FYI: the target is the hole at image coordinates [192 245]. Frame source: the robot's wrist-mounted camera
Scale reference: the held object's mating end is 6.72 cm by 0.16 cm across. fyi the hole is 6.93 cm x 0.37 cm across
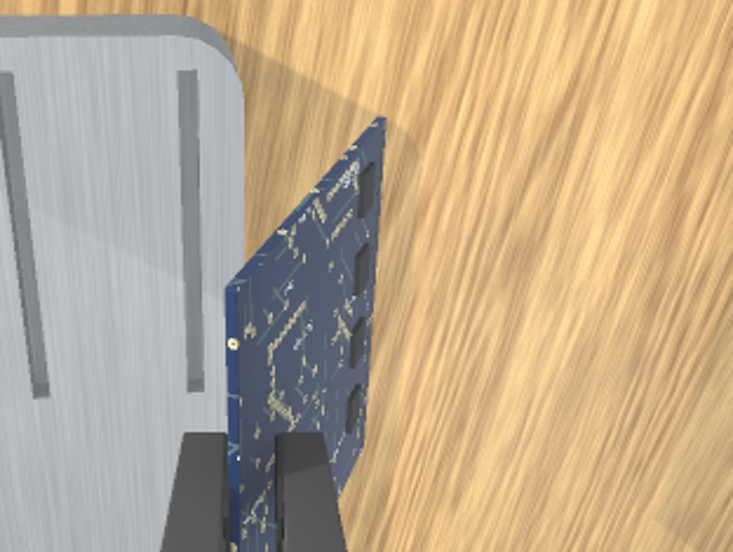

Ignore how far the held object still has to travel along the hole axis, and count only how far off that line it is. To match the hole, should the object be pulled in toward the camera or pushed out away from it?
Pulled in

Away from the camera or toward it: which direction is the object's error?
Away from the camera.

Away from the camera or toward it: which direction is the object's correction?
Toward the camera.

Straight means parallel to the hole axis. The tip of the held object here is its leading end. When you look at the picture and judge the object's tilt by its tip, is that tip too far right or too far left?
The tip is too far right.

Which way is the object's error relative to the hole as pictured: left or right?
Right
